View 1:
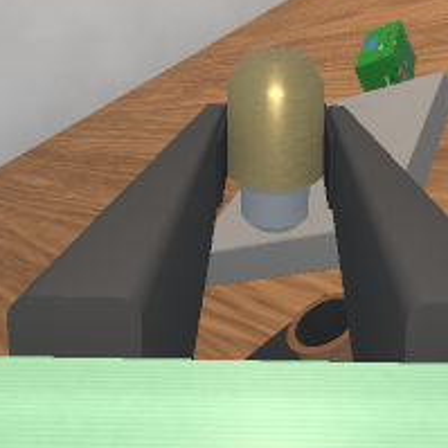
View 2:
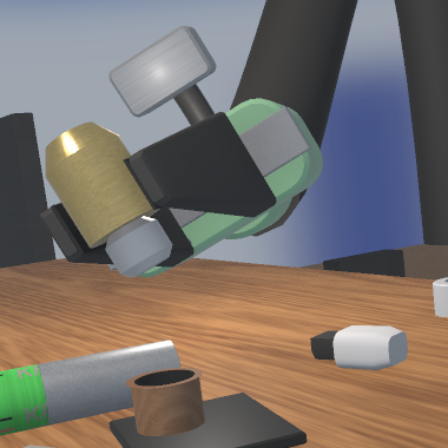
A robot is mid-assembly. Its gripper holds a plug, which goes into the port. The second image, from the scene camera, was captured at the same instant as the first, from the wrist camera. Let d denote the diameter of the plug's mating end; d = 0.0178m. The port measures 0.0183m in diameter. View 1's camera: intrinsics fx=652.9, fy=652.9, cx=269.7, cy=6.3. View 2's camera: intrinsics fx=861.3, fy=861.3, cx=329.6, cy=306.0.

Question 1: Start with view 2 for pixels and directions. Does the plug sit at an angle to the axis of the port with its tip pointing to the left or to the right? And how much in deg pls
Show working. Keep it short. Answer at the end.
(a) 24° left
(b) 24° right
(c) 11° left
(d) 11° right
Tip at (151, 267)
30 mm back along its center line: (97, 180)
If it were straight, that would be at (137, 166)
The difference has a component of 41.8 px to the left
At about 3.47 px/mm, that's 41.8 / 3.47 = 12.0 mm
Its top leans asin(12.0 / 30) = 24° that way, so its tip points to the right
Final answer: b
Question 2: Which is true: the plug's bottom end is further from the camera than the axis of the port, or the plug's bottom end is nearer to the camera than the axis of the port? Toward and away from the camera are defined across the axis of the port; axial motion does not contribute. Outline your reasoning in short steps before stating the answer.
View 2: tip at (151, 267), port at (164, 377)
View 1: tip at (274, 221), port at (325, 321)
Let g be the gap along the axis, d the offset away from view 2's camera, and s the offset to the right in view 2
s ≈ 0.8 mm
In view 2 it looks 33.4 mm out along the axis: 0.97 g + 0.23 d = 33.4
In view 1 it looks 26.8 mm out along the axis: 0.84 g - 0.54 d - 0.05 s = 26.8
Solving: g = 33.8 mm, d = 2.8 mm
Final answer: Further
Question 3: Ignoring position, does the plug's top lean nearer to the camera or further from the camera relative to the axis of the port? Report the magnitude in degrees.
9° further
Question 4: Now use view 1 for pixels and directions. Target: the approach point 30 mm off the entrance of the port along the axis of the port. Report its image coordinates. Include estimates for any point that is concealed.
(280, 228)
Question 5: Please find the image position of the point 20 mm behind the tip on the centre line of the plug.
(275, 148)
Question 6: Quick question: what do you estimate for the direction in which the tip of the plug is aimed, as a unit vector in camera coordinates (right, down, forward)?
[-0.01, 0.99, 0.16]
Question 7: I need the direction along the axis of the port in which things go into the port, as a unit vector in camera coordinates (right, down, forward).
[0.42, 0.90, 0.13]
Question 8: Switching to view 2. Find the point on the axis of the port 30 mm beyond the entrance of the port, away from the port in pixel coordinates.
(150, 280)
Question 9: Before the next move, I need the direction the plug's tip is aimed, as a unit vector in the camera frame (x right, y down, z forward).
[0.51, 0.85, 0.10]
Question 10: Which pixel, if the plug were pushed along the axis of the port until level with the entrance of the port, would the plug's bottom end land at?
(166, 375)
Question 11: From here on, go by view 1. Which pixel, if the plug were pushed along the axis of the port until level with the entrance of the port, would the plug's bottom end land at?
(326, 328)
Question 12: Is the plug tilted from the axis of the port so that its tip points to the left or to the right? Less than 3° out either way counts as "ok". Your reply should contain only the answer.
Left
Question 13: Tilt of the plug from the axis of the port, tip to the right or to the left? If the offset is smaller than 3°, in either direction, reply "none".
Left
